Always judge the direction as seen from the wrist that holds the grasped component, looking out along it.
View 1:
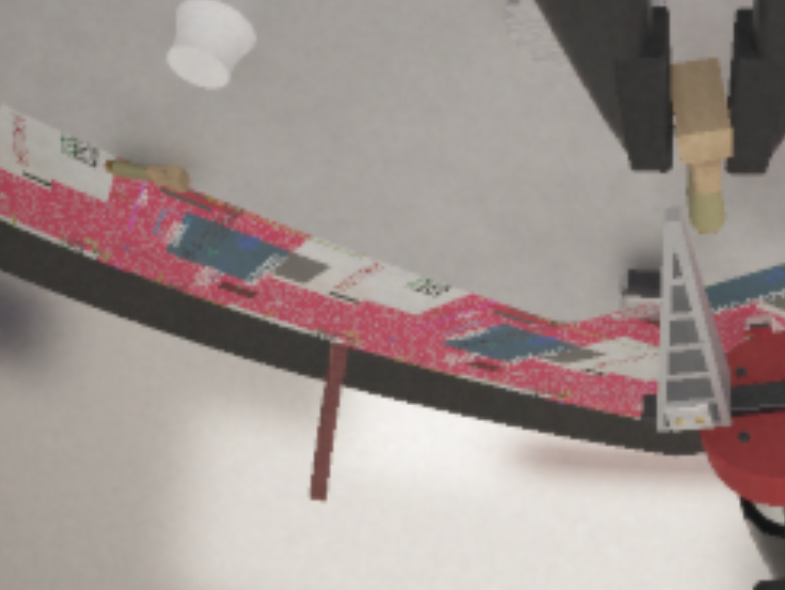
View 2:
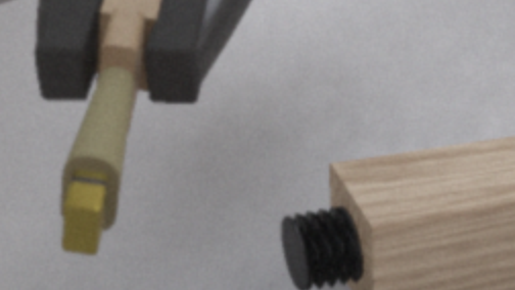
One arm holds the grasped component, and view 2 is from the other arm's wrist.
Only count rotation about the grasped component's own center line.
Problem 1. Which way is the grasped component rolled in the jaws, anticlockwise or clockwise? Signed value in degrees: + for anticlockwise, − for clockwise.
9
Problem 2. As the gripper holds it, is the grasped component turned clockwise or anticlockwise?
anticlockwise
